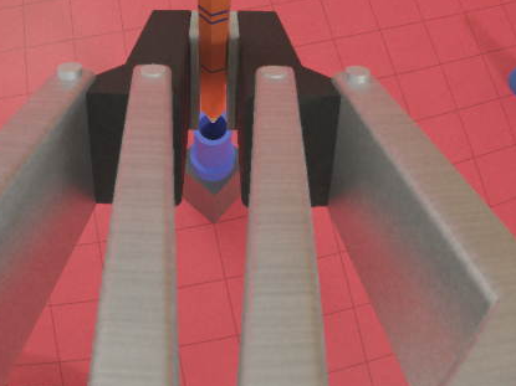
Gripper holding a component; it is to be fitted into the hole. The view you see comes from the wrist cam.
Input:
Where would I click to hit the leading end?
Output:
[213, 122]
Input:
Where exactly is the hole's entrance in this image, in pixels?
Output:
[213, 126]
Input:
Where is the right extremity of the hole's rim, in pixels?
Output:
[227, 126]
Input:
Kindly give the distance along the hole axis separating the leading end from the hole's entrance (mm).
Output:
9.1 mm
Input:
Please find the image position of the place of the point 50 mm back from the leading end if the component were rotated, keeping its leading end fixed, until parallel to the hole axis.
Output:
[213, 54]
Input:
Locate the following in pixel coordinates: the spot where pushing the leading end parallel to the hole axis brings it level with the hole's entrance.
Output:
[212, 130]
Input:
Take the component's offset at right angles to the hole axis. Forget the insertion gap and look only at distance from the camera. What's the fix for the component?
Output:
Move it away from the camera.
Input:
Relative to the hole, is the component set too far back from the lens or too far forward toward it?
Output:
Too far forward toward the lens, 1.6 mm.
